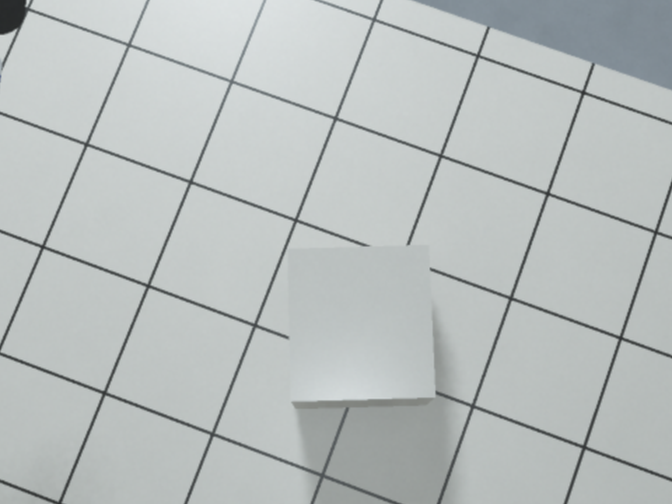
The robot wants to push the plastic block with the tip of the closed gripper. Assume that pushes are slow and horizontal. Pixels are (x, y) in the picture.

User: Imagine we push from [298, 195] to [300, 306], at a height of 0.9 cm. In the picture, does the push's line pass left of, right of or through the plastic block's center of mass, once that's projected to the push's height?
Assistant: Left of it

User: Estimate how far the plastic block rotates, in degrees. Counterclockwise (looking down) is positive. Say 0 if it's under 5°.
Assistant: 24
